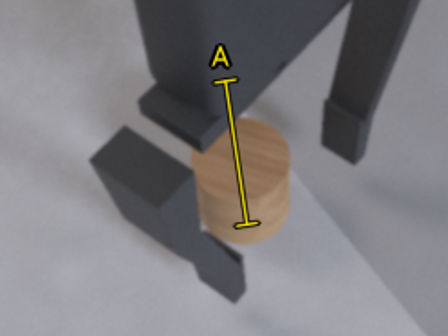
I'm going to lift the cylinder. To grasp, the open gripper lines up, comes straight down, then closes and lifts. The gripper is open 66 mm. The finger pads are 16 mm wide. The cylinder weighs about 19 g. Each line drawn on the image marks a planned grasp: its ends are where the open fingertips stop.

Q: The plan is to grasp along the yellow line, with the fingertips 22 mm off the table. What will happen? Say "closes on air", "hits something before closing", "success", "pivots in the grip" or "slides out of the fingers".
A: success
